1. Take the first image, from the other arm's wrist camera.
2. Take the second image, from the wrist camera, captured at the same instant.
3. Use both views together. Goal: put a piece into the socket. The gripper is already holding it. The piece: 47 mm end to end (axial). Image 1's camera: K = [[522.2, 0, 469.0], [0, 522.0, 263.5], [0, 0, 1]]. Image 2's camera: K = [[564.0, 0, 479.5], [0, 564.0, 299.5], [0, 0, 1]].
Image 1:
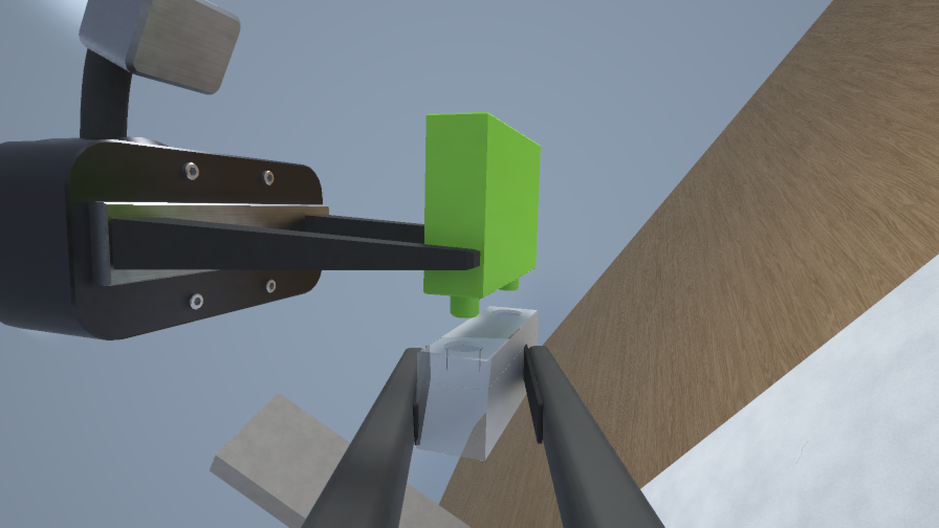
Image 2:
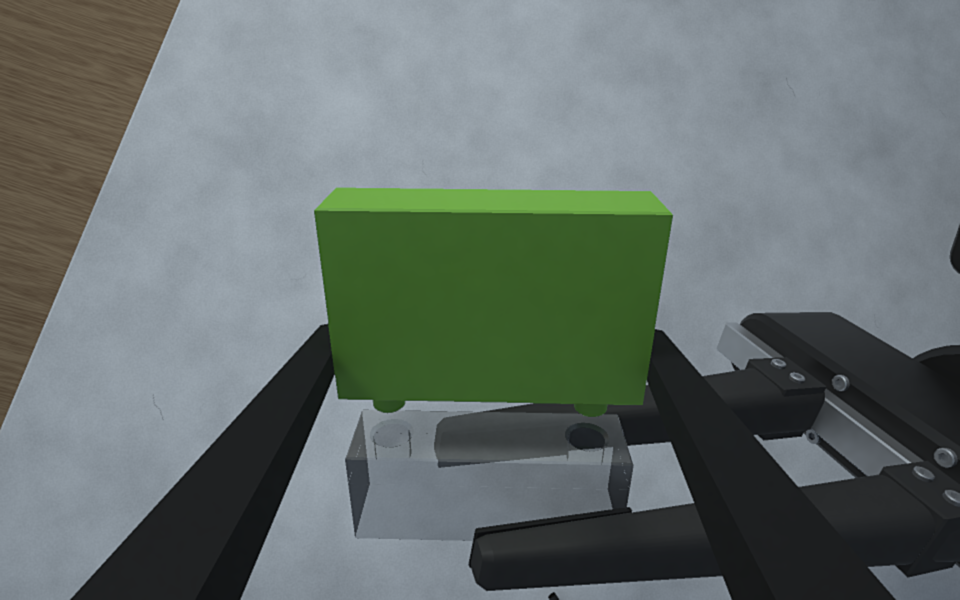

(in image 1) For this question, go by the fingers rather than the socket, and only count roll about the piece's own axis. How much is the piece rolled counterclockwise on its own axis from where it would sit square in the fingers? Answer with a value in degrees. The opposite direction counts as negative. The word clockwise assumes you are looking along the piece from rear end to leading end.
0
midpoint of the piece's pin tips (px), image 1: (489, 300)
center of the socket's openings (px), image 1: (488, 327)
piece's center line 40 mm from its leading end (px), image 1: (493, 157)
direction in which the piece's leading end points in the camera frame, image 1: [-0.02, 0.99, 0.11]
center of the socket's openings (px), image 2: (489, 434)
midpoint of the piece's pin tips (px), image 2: (489, 406)
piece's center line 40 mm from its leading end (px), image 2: (492, 234)
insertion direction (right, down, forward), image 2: [-0.01, 0.90, 0.44]
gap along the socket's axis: 7.7 mm
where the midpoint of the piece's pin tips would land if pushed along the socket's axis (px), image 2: (489, 434)
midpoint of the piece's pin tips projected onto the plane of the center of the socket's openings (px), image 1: (488, 327)
